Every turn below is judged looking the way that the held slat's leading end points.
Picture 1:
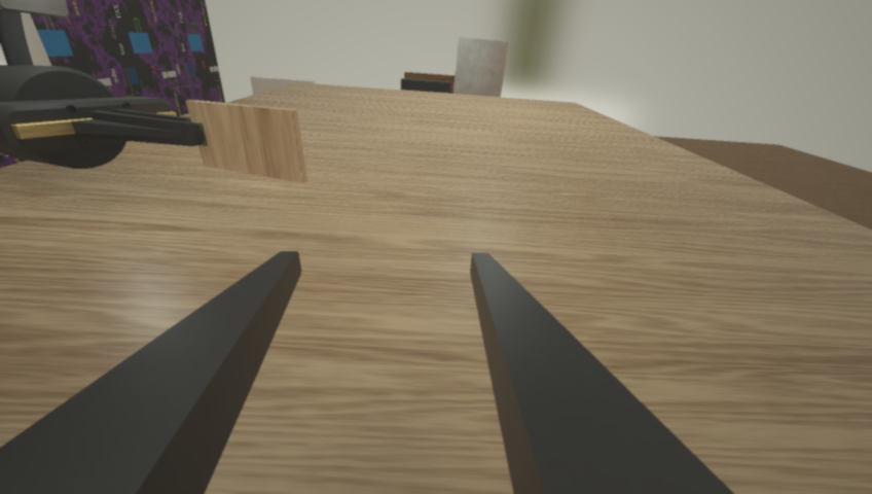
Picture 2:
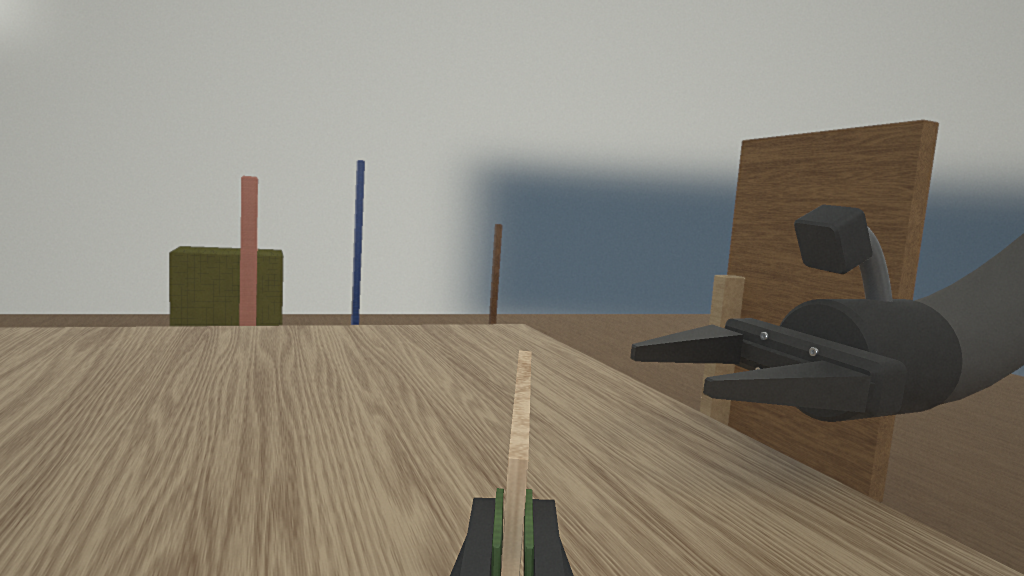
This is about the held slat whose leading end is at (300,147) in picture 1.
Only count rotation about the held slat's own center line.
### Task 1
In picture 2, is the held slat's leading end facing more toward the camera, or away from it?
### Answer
Away
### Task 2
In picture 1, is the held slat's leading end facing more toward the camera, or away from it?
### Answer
Toward
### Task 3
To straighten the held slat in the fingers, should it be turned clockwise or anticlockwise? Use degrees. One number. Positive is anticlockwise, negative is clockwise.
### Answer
+3
